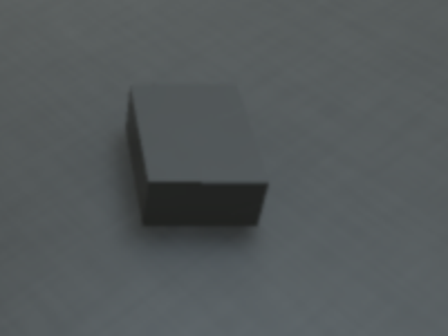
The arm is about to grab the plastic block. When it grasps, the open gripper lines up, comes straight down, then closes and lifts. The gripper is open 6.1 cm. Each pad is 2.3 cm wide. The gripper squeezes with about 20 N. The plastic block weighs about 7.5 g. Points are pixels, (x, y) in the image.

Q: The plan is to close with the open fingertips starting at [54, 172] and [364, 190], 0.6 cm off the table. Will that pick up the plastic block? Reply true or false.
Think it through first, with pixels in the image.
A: Way in: clear.
The fingers overlap it by 0.7 cm from their tips.
Width at the pads: 2.3 cm
Once gripped, the pads press on it head-on.
Weight: about 7.5 g
Center of mass: [191, 152], 0.7 cm horizontally from the middle of where it's gripped
The pads can hold that.
Answer: true
